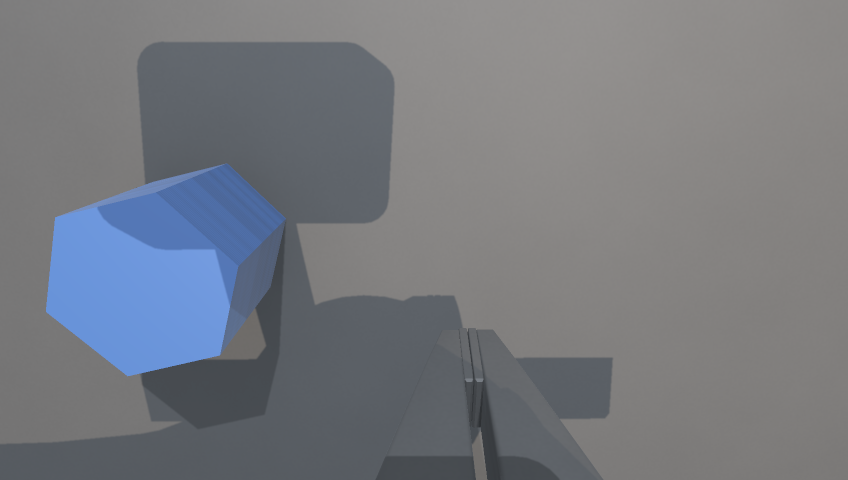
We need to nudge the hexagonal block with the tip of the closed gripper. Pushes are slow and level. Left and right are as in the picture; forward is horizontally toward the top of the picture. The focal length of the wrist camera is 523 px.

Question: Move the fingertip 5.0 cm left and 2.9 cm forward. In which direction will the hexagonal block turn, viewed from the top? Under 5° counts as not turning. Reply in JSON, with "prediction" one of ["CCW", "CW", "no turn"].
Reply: {"prediction": "CCW"}

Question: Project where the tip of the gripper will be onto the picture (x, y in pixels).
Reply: [223, 222]

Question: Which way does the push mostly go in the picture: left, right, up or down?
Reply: left

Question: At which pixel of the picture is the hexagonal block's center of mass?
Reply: [182, 258]

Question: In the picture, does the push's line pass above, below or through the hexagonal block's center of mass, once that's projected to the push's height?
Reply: Above it
